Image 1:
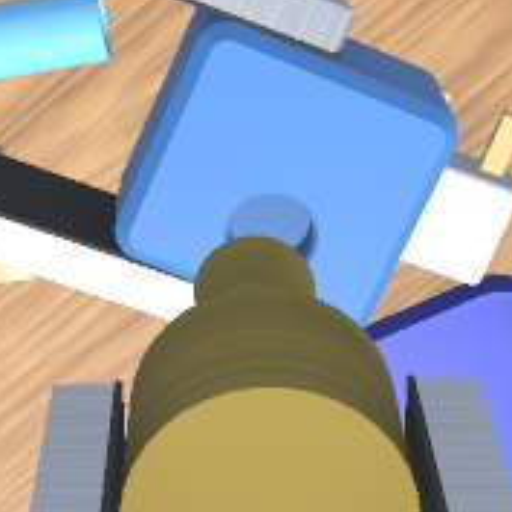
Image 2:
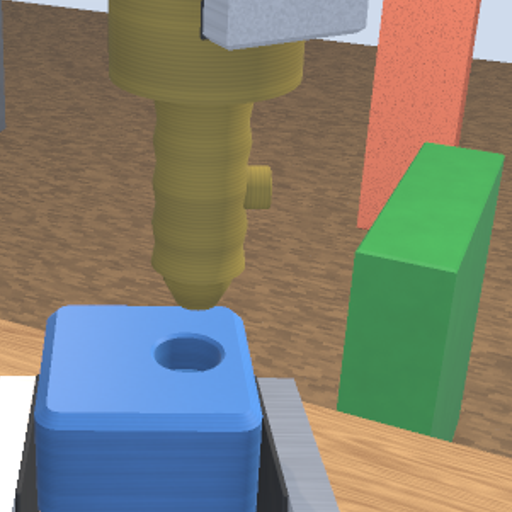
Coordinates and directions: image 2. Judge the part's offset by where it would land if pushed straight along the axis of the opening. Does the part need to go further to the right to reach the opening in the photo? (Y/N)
N

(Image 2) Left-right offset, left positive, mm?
-1.1 mm

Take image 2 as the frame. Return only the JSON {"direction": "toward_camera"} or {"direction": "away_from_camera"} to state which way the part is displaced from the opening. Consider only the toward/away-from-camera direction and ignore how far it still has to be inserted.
{"direction": "toward_camera"}

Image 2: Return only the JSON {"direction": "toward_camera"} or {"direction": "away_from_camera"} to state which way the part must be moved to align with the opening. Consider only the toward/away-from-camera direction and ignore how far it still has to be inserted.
{"direction": "away_from_camera"}
